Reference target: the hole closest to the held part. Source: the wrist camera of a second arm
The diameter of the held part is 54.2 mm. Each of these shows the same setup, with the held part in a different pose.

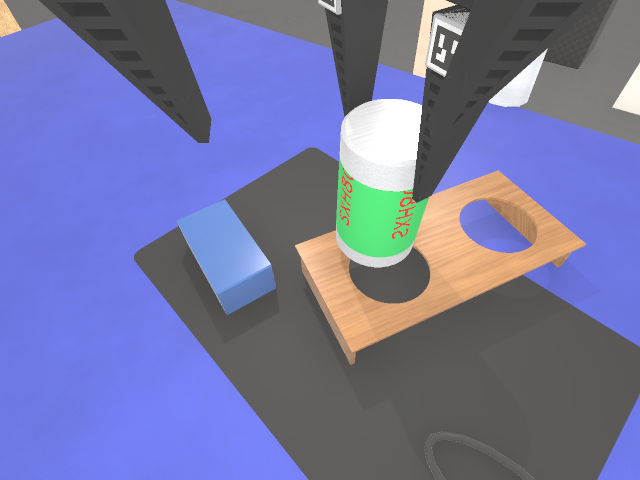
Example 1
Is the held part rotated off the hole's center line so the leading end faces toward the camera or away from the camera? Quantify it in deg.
Away, 3 degrees

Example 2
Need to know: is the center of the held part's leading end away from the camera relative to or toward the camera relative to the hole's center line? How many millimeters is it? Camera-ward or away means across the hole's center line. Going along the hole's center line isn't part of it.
Away, 17 mm

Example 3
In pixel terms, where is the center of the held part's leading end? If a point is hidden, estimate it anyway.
[374, 236]

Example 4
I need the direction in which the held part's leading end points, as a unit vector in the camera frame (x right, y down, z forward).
[0.00, 0.60, 0.80]

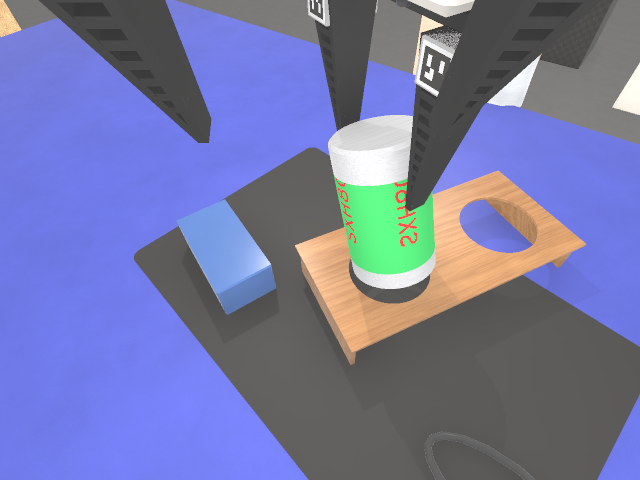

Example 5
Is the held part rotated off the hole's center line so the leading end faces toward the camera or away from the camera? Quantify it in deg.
Toward, 13 degrees

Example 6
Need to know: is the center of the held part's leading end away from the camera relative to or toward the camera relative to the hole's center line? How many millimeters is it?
Toward, 2 mm

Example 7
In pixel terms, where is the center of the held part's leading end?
[393, 263]

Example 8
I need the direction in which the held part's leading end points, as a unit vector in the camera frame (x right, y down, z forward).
[0.21, 0.81, 0.55]

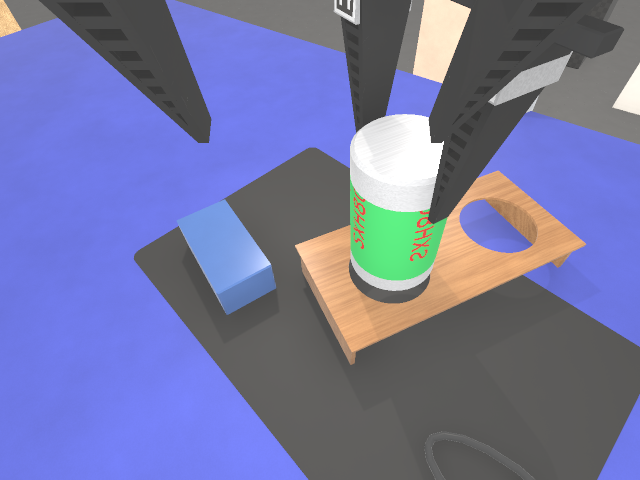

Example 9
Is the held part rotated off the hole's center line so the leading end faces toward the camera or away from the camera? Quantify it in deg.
Away, 1 degree

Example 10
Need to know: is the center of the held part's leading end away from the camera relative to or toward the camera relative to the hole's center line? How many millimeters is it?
0 mm

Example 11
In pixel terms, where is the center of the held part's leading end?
[391, 257]

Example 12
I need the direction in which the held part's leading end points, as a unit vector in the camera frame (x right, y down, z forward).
[0.07, 0.63, 0.78]

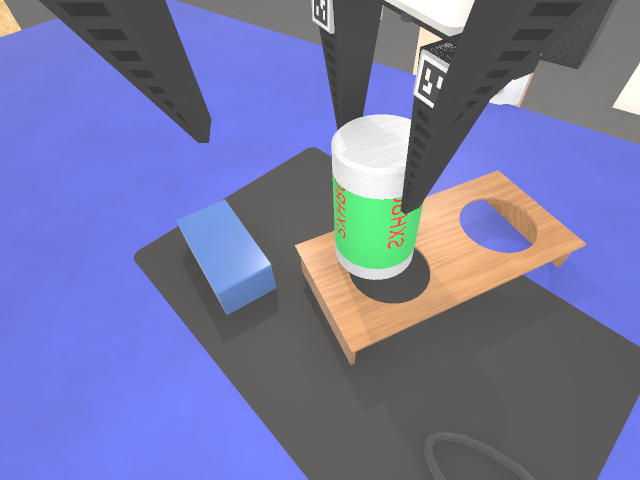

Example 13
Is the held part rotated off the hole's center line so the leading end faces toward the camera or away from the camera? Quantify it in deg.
Toward, 2 degrees

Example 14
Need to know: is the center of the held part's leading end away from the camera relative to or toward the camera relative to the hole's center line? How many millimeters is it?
Away, 12 mm

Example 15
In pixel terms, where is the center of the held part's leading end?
[373, 250]

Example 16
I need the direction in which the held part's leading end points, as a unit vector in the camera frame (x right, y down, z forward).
[0.06, 0.67, 0.74]
